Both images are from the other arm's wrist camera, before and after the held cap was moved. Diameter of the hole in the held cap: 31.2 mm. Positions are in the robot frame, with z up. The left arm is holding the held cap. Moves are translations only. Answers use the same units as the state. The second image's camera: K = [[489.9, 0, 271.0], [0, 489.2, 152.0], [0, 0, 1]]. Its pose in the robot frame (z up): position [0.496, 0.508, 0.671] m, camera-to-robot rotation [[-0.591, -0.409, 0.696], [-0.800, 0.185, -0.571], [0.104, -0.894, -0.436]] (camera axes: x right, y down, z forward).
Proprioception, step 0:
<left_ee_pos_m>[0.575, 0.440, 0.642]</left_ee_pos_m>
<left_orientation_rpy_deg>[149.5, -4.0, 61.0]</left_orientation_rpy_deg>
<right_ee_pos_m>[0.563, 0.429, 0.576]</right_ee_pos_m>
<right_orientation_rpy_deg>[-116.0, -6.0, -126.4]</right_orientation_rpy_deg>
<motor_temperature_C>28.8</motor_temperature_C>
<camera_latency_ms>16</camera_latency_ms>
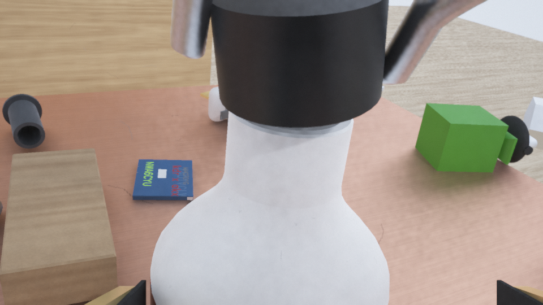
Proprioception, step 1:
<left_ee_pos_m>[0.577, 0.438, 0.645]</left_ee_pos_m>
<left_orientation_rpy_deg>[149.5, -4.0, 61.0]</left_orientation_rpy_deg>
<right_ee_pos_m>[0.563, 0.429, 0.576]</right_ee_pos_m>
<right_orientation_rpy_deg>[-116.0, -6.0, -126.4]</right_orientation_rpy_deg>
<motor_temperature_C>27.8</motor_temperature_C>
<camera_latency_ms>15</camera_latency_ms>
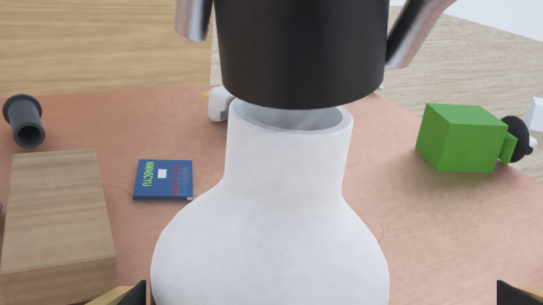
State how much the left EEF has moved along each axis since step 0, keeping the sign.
[0.002, -0.002, 0.003]
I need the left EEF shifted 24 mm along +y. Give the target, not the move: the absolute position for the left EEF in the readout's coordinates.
[0.577, 0.462, 0.645]
